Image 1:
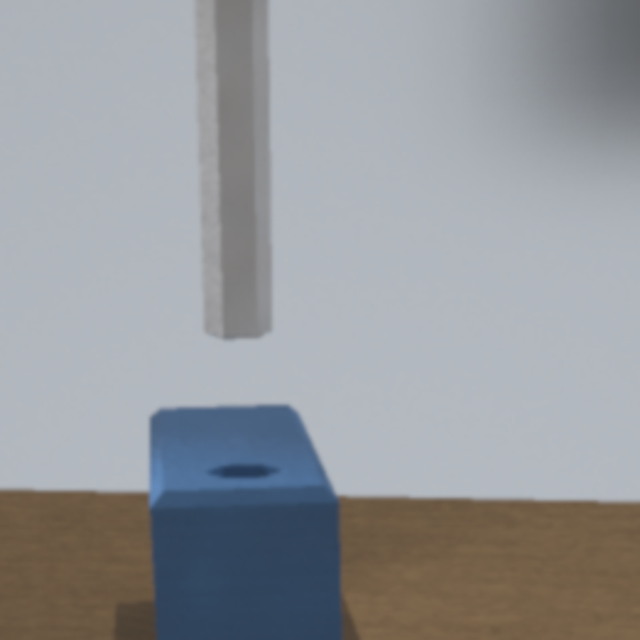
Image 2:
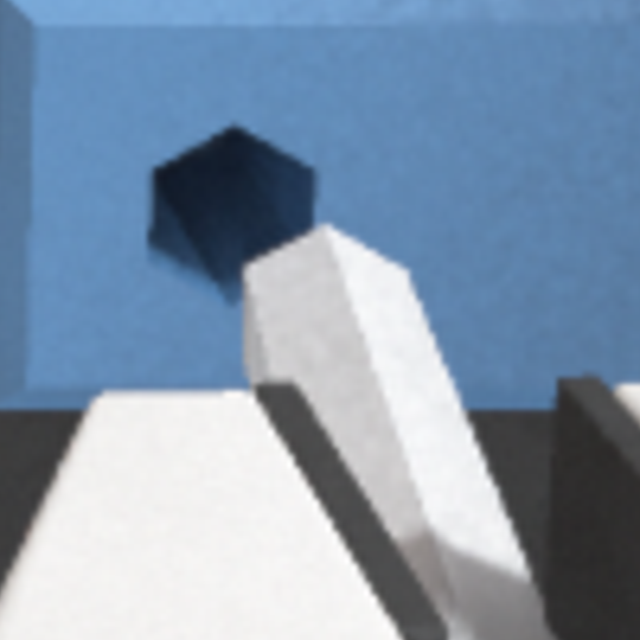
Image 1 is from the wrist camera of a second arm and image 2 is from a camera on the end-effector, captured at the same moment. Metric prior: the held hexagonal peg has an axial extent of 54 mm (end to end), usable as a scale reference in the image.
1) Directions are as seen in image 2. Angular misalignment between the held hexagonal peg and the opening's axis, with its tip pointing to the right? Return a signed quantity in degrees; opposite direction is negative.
6

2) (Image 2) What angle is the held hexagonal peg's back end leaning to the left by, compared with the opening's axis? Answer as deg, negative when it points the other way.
6

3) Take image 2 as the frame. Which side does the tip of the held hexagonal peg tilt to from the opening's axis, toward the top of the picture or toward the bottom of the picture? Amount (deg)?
Up, 1 deg
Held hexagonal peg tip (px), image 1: (238, 332)
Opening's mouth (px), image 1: (243, 471)
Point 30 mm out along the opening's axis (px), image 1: (233, 191)
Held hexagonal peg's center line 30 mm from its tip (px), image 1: (232, 40)
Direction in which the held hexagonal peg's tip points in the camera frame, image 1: [-0.01, 0.90, 0.44]
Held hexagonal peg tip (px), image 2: (322, 310)
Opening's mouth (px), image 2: (231, 216)
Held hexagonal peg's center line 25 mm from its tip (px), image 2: (389, 521)
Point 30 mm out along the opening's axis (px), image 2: (364, 422)
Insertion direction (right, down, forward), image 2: [0.03, -0.21, 0.98]
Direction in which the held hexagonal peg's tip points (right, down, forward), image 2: [0.12, -0.22, 0.97]
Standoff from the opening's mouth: 15.1 mm
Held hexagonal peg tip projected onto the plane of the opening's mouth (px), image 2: (259, 217)
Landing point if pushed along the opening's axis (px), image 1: (243, 469)
